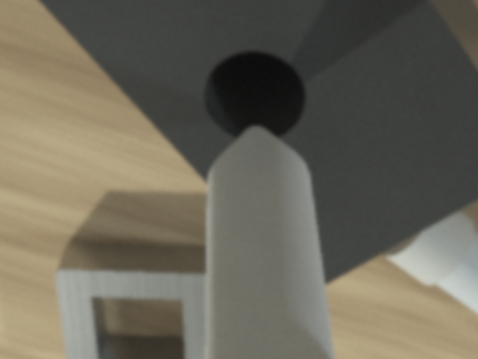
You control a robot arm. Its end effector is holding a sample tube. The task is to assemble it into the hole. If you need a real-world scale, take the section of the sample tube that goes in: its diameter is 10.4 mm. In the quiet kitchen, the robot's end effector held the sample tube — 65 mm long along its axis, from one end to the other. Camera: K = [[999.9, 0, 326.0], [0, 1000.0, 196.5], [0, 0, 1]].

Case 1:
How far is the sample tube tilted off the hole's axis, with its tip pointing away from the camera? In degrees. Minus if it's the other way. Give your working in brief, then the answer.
If it were straight, the sample tube would be seen about 30° from end-on
It's seen about 31° from end-on
Its tail end leans 31 - 30 = 1° away from the camera, so its tip points towards the camera
Final answer: -1

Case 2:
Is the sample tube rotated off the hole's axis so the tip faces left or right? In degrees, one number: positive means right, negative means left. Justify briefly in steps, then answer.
Tip at (256, 136)
30 mm back along its center line: (267, 318)
If it were straight, that would be at (235, 313)
The difference has a component of 32.6 px right
At about 11.81 px/mm, that's 32.6 / 11.81 = 2.8 mm
Its tail end leans asin(2.8 / 30) = 5° that way, so its tip points left
Final answer: -5

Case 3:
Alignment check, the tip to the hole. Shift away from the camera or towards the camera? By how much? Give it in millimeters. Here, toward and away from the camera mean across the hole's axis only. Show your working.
Tip at (256, 136), hole at (255, 97)
Gap along the axis ≈ 3.7 mm
Pushed straight in, it lands at (258, 120)
Its miss has a component of 22.3 px away from the camera
Scale that way ≈ 7.88 px/mm
Offset = 22.3 / 7.88 = 2.8 mm
Final answer: 2.8 mm towards

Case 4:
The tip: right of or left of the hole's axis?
Right

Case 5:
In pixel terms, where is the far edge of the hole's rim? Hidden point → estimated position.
(249, 141)

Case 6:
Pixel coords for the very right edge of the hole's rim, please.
(305, 104)

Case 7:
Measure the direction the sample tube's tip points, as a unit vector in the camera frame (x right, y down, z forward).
[-0.09, -0.56, 0.82]
